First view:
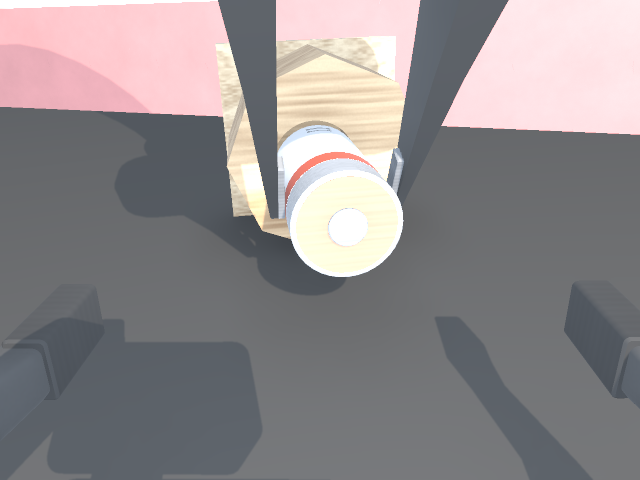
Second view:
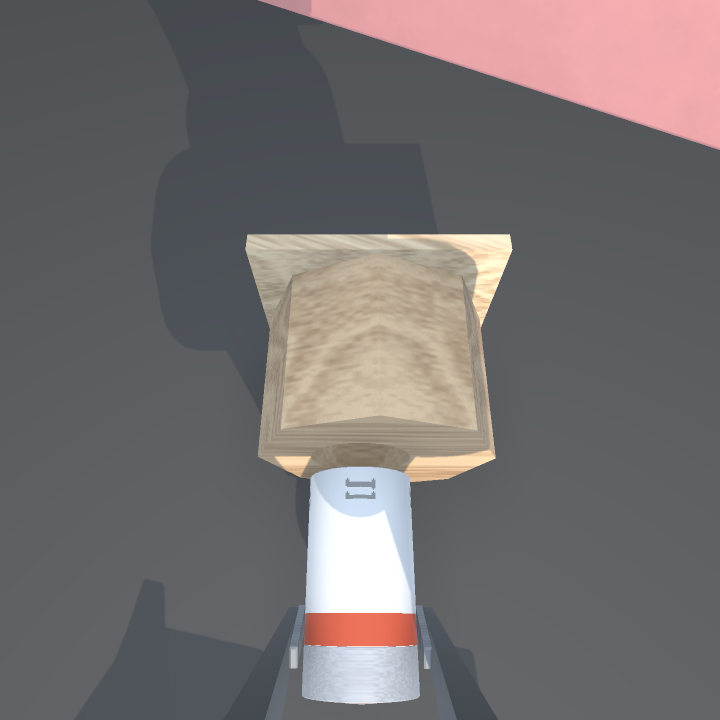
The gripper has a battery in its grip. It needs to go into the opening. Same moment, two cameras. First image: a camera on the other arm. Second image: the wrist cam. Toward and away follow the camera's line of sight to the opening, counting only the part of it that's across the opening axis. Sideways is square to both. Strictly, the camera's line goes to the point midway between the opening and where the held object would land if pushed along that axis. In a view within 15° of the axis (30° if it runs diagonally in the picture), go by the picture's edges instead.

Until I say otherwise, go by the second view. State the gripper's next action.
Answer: It's lined up and straight, so slide it straight in.
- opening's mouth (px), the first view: [314, 162]
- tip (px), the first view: [317, 167]
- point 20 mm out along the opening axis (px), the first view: [322, 177]
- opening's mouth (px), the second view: [360, 458]
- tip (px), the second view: [360, 478]
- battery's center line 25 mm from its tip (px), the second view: [360, 558]
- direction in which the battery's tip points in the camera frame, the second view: [0.00, -0.89, 0.45]
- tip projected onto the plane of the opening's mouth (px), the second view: [360, 458]
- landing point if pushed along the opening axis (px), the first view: [314, 162]
